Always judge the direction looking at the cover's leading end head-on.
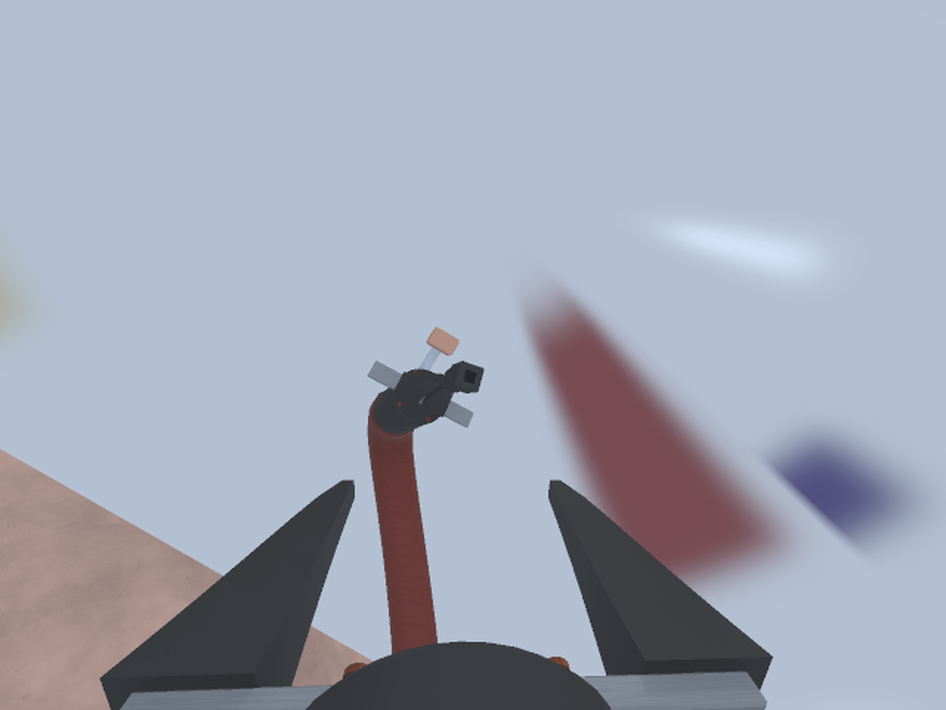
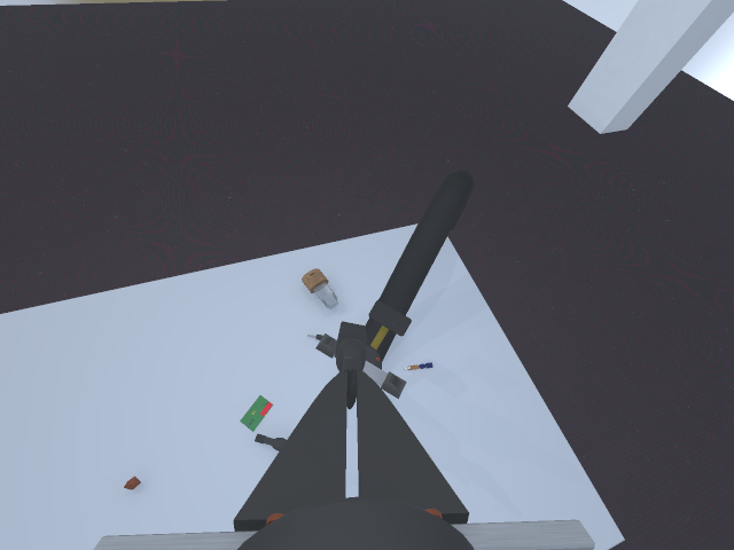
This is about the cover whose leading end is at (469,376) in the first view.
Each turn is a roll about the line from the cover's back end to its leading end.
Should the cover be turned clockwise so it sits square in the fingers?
Yes
